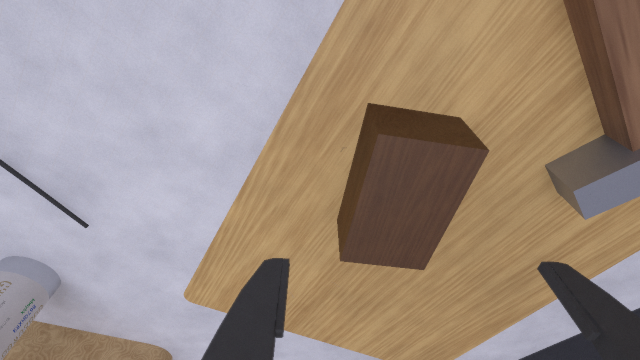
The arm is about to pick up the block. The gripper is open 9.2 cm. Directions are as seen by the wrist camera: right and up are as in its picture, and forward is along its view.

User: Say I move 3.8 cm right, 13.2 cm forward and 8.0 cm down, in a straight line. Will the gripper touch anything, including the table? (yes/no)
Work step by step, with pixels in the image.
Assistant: Path of the gripper's tip: (415, 263) to (412, 320)
Height above the table: 9.6 cm to 3.5 cm
Nothing is in the way.
Answer: no

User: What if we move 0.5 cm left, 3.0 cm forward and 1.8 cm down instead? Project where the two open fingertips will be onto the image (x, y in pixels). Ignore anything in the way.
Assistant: (284, 283) and (482, 285)

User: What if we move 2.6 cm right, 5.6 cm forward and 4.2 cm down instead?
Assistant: (347, 311) and (514, 313)
